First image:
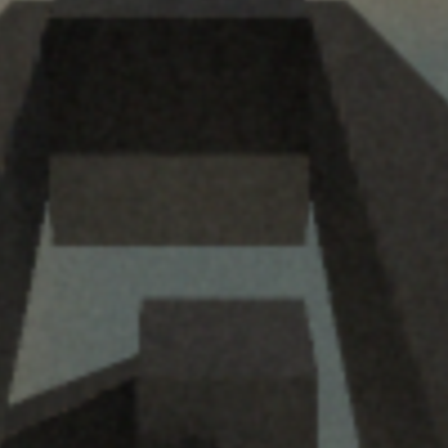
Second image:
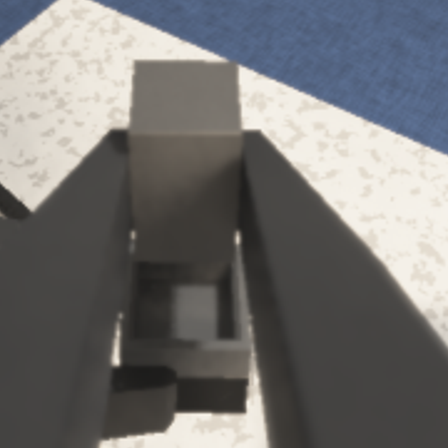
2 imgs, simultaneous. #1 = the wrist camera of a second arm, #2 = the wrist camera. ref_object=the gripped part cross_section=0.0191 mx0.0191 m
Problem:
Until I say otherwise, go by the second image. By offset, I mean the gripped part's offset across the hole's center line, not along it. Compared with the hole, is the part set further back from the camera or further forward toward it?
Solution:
Further back
